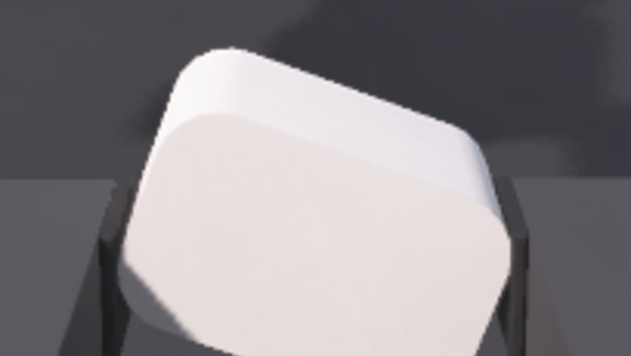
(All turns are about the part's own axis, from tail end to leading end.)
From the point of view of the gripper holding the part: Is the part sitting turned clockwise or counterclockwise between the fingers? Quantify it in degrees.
20° clockwise
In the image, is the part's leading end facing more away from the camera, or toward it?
away
